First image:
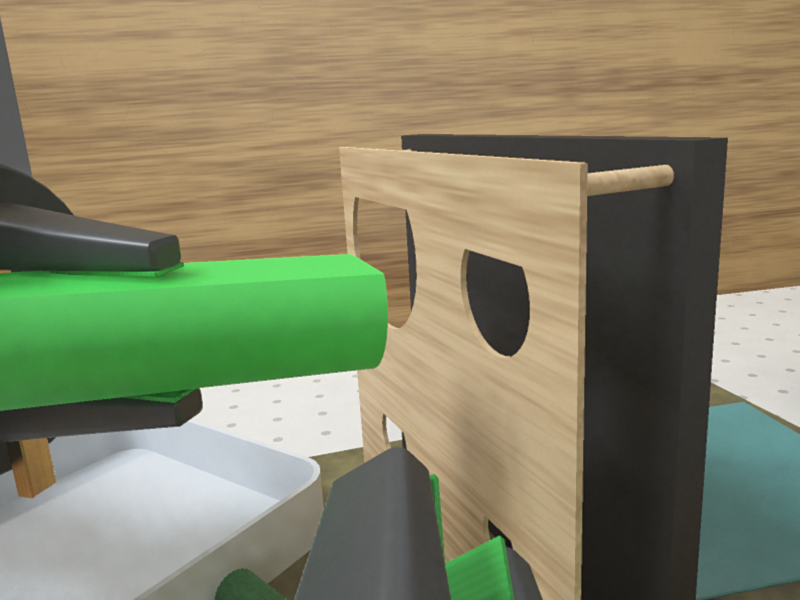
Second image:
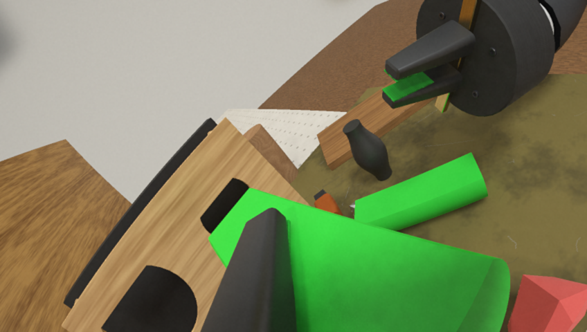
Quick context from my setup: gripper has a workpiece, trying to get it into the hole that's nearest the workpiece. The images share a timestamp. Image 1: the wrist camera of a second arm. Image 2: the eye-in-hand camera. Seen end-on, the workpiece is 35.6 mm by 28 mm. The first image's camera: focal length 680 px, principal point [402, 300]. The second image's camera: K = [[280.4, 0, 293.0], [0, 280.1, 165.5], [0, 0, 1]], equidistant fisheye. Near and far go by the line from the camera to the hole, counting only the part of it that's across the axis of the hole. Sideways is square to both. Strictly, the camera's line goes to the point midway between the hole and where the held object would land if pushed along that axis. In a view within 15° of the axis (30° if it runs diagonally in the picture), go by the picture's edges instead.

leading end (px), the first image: [366, 301]
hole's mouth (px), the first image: [492, 293]
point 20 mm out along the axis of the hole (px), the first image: [427, 305]
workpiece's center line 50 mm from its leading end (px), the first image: [166, 316]
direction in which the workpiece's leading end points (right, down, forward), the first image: [0.94, -0.07, 0.33]
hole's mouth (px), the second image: [229, 209]
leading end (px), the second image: [245, 226]
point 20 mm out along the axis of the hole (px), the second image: [242, 215]
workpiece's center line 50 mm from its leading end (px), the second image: [296, 264]
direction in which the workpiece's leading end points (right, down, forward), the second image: [-0.46, -0.03, 0.89]
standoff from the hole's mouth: 3.5 cm
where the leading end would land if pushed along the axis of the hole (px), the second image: [220, 213]
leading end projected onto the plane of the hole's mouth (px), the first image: [482, 281]
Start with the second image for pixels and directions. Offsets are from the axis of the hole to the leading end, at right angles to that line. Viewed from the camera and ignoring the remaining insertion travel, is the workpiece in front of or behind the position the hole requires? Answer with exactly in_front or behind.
in_front
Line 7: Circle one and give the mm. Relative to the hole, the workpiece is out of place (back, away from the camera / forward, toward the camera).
Forward, toward the camera, 4 mm
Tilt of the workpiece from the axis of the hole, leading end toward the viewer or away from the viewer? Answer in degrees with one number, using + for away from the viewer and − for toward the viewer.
5
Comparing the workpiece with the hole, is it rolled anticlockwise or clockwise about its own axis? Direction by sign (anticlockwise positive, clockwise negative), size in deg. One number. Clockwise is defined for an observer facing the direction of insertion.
0
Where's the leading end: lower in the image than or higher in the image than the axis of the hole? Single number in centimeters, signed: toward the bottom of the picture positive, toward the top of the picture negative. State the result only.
0.4
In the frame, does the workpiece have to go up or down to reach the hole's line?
It has to go up in the frame.
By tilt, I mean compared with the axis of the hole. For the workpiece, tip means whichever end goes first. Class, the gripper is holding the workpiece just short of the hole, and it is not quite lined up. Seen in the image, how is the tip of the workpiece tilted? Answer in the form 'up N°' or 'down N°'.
up 4°
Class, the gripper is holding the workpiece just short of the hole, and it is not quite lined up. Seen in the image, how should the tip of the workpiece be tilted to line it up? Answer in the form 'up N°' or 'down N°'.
down 4°
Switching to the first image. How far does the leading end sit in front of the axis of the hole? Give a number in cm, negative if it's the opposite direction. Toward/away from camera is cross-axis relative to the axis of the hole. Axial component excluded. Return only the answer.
-0.4
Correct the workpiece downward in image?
Yes
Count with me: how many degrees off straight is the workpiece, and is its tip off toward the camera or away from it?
3 degrees, toward the camera.
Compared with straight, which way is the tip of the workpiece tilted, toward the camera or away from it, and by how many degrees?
Toward the camera, 3°
